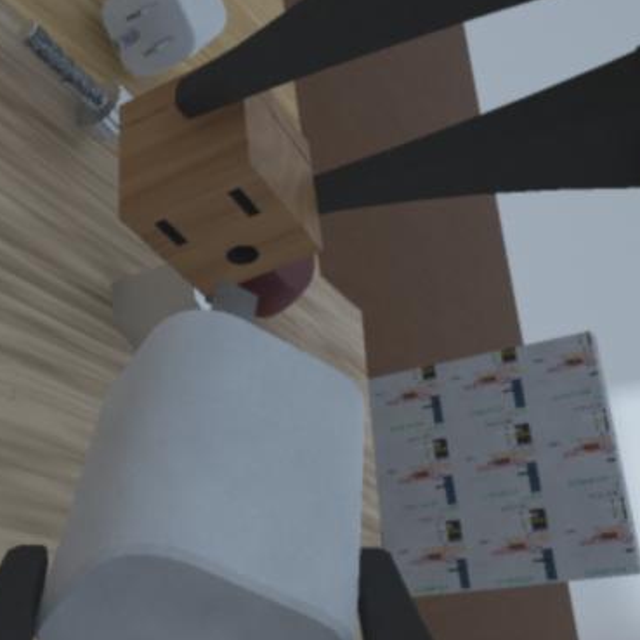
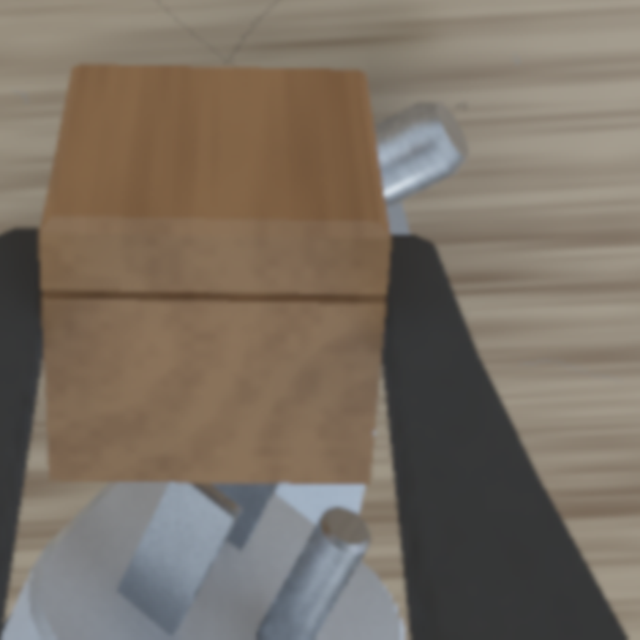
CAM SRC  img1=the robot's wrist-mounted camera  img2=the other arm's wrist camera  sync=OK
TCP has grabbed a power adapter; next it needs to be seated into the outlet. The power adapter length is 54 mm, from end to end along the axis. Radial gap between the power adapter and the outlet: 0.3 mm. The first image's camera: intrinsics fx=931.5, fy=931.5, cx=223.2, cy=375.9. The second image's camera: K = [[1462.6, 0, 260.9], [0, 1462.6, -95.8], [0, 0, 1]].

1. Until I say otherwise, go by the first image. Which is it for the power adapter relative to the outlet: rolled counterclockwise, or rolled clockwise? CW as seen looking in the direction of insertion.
counterclockwise

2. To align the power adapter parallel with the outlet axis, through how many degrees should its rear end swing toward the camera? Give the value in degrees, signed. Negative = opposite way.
-17

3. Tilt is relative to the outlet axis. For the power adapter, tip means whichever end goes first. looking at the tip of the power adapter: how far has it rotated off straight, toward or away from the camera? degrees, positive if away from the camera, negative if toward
+17°

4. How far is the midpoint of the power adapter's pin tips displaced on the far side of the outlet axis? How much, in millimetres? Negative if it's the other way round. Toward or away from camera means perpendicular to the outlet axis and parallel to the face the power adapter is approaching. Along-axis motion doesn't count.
7

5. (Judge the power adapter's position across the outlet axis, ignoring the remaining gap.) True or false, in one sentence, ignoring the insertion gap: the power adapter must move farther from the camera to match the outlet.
False, it must not move farther from the camera.

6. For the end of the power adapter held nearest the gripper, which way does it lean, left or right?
left

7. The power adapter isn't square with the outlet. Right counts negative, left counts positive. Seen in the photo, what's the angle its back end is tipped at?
10°

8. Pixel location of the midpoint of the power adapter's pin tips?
(245, 329)

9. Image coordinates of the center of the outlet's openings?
(224, 235)

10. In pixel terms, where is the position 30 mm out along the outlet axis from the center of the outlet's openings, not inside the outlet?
(236, 409)

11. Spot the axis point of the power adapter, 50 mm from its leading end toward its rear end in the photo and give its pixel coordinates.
(193, 615)

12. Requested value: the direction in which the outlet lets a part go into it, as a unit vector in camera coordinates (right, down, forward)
[-0.06, -0.87, 0.49]

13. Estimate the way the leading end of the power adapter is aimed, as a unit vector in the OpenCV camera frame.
[0.14, -0.70, 0.71]

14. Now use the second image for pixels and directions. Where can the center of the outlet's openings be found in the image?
(212, 379)

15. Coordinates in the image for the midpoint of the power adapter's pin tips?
(292, 483)

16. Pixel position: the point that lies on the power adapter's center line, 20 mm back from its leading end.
(213, 628)

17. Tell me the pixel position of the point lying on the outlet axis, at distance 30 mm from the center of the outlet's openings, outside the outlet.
(206, 632)

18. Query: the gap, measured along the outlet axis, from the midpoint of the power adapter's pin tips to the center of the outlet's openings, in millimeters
13 mm

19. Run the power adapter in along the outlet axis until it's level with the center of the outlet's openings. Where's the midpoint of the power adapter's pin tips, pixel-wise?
(298, 369)

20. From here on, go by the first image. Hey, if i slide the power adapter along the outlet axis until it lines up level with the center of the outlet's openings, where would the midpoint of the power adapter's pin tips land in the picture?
(239, 262)

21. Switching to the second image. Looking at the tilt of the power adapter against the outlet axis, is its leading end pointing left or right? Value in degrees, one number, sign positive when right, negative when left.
19

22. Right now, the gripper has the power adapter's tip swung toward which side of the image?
Right
